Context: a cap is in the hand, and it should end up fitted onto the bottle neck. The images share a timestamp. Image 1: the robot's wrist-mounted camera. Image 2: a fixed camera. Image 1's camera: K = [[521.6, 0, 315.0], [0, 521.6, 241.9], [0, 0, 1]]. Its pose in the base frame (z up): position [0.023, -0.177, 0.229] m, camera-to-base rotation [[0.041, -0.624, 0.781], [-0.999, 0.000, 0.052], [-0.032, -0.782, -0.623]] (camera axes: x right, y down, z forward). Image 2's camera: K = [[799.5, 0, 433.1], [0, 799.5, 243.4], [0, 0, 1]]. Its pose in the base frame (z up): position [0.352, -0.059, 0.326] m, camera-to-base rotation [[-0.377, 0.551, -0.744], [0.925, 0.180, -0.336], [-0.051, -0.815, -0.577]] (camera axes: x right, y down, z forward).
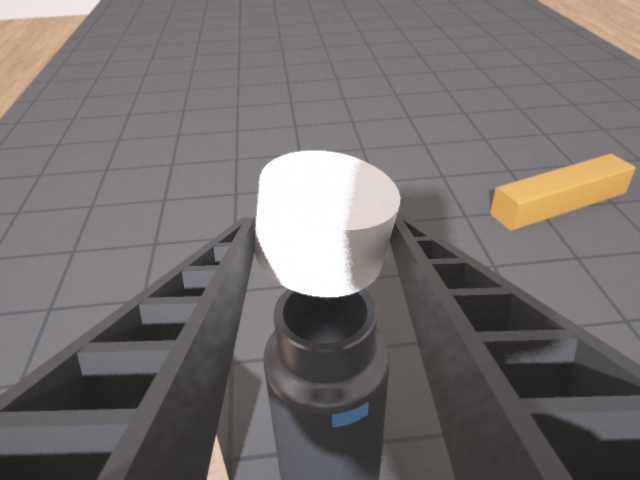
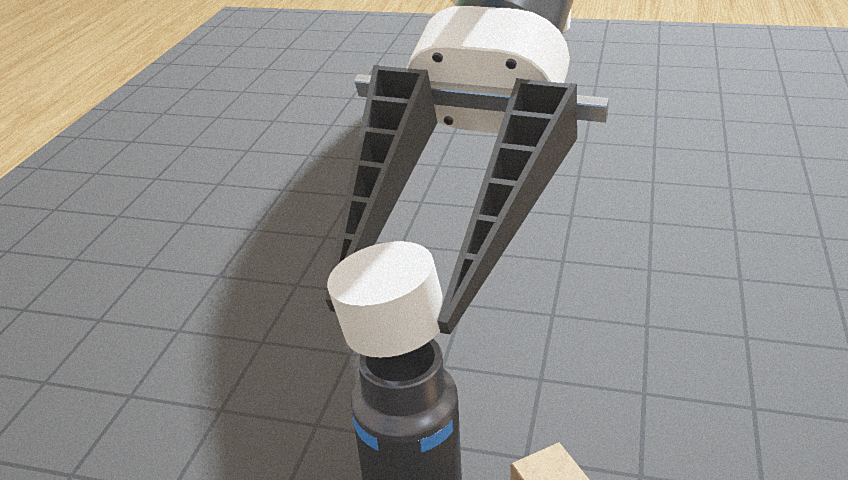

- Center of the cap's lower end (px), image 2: x=395, y=322

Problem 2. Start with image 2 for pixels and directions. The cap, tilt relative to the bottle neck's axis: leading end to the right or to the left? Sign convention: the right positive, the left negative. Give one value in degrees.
9

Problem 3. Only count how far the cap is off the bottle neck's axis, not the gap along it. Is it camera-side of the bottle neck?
Yes.

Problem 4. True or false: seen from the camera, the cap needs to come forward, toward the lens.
False
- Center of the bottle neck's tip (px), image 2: x=400, y=356
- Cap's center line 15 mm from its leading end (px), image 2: x=386, y=291
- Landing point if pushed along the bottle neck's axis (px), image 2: x=399, y=364
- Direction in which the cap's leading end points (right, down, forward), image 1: [-0.14, 0.77, 0.62]
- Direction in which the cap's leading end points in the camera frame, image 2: [0.21, 0.83, 0.52]

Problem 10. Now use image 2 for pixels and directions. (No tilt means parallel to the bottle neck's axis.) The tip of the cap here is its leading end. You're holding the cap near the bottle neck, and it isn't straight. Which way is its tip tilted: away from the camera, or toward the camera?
toward
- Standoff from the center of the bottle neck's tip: 21.7 mm
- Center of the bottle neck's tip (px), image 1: x=324, y=310
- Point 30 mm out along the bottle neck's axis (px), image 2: x=394, y=298
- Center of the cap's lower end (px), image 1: x=318, y=251
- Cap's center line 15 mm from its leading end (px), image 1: x=325, y=212
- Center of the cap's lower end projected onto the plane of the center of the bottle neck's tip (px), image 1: x=320, y=301

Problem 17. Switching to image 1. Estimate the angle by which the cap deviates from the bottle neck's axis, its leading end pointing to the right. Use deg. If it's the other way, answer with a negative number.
-10

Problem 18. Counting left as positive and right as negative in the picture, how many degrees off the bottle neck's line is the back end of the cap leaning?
-10°
